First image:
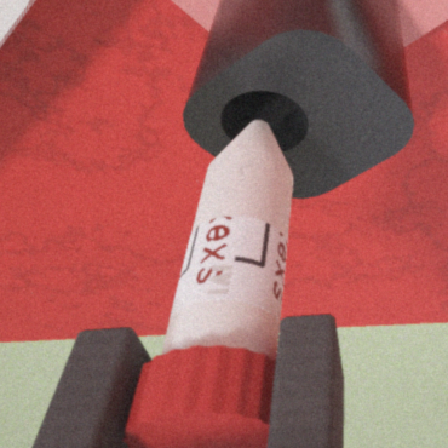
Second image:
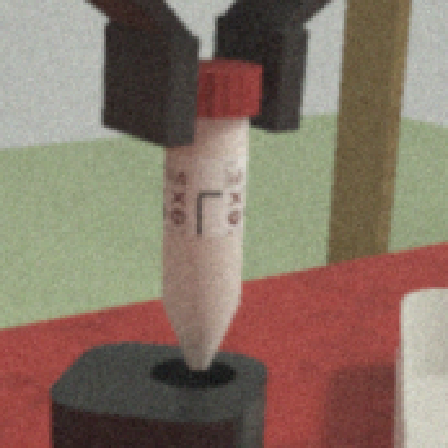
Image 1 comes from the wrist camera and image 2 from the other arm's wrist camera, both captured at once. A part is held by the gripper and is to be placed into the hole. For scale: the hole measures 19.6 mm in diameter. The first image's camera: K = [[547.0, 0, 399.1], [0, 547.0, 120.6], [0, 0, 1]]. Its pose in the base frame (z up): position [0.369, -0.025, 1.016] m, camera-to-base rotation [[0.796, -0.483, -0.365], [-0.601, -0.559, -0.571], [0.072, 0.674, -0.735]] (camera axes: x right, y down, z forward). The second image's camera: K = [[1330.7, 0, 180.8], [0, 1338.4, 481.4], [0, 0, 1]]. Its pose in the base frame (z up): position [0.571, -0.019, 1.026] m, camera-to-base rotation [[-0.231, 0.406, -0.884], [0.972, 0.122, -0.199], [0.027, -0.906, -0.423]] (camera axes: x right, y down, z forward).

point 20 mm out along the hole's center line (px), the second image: [196, 285]
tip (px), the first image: [259, 127]
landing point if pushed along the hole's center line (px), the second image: [197, 372]

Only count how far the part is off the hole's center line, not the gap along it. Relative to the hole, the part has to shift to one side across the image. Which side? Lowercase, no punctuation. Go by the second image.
left

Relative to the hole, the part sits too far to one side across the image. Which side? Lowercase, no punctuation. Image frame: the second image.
right
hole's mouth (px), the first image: [265, 123]
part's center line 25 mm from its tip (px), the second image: [201, 256]

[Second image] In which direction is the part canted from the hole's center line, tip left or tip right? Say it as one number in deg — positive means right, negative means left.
0.0
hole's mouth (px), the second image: [193, 373]
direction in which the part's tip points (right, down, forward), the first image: [-0.07, -0.67, 0.74]
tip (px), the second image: [198, 366]
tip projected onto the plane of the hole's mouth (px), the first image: [260, 123]
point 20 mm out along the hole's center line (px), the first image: [254, 190]
